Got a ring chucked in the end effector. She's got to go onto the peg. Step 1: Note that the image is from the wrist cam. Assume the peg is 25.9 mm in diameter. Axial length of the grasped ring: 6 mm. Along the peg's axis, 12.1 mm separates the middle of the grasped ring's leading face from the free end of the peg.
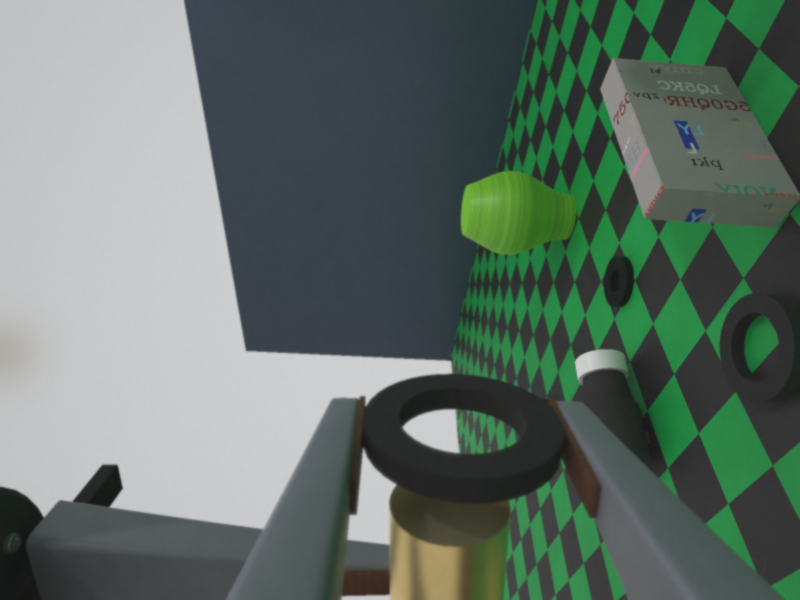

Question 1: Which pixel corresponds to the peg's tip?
(449, 502)
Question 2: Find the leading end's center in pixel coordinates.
(460, 440)
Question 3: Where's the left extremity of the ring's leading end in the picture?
(364, 432)
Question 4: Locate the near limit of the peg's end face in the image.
(447, 546)
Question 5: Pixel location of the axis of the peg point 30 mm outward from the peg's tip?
(453, 376)
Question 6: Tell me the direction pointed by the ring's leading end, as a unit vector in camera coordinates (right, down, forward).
[-0.02, 0.95, 0.32]
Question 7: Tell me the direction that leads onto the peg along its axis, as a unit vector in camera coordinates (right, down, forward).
[0.00, 0.95, 0.32]
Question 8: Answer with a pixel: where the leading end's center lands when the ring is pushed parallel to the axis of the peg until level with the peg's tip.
(458, 487)
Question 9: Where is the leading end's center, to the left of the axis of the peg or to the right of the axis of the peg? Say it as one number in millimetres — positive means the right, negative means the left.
2
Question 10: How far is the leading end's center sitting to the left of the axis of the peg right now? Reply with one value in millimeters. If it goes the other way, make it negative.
-2
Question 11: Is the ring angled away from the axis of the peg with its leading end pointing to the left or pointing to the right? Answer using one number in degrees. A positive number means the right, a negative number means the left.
-1
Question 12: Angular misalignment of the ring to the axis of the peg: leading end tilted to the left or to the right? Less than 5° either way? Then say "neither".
neither
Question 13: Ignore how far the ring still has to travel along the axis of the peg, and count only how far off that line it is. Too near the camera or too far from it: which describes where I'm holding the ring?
Too far from it.
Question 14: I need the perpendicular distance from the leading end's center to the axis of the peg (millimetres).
6 mm
